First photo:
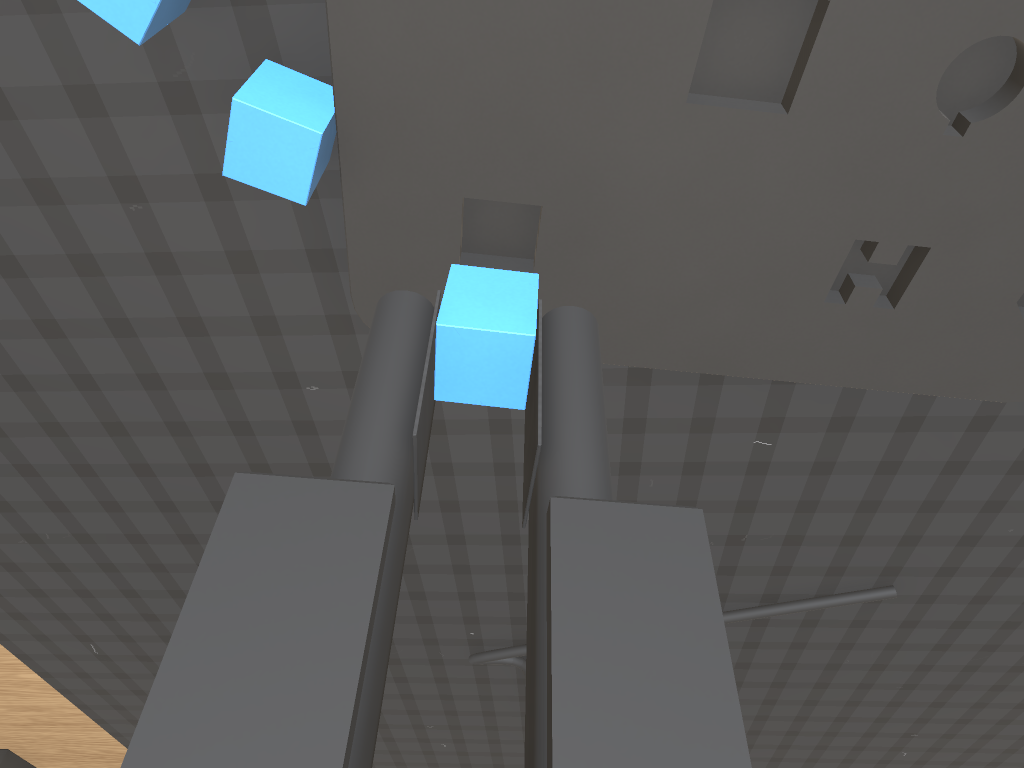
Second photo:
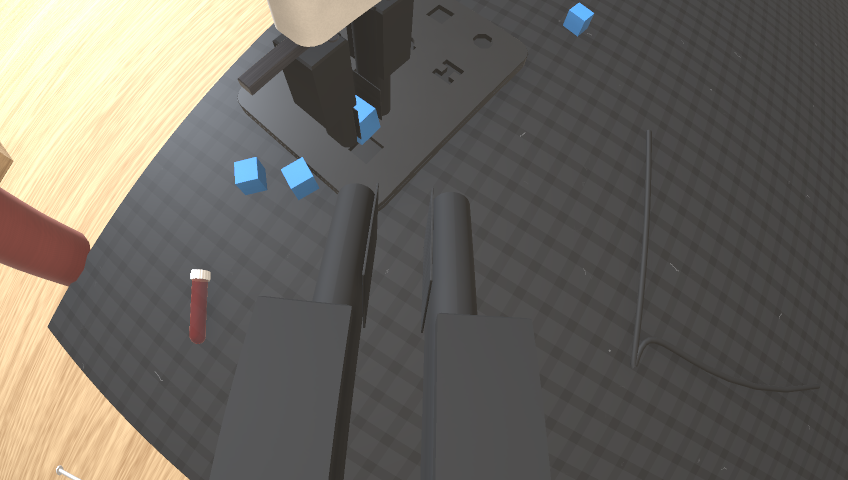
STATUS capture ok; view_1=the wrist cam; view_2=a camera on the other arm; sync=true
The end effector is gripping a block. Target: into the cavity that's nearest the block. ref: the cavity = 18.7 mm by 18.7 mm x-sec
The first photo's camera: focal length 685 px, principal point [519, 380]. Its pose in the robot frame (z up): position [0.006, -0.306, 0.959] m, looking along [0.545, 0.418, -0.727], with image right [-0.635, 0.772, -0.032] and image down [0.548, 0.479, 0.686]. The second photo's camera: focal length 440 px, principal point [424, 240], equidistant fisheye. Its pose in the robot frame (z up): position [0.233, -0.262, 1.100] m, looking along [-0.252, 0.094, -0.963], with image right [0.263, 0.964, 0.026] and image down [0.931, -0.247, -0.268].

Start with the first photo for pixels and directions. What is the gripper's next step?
Tilt the block's tail end 5 degrees away from the camera, pivoting on its leading end. Then push it straight in.
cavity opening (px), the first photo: [499, 236]
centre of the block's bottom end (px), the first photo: [491, 305]
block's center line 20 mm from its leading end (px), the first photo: [483, 361]
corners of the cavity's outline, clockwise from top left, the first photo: [462, 197], [542, 206], [533, 272], [459, 264]
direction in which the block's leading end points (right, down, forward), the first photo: [0.05, -0.62, 0.78]
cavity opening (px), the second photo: [366, 148]
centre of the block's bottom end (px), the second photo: [362, 129]
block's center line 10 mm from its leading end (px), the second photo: [359, 121]
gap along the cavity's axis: 27.7 mm
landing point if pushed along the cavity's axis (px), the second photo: [365, 148]
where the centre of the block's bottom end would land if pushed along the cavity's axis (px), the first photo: [498, 236]

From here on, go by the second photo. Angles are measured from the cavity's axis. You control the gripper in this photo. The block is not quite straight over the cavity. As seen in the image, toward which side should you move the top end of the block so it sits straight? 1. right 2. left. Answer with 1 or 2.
1

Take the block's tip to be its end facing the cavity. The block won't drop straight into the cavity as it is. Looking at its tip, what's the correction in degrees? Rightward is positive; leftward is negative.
-4°
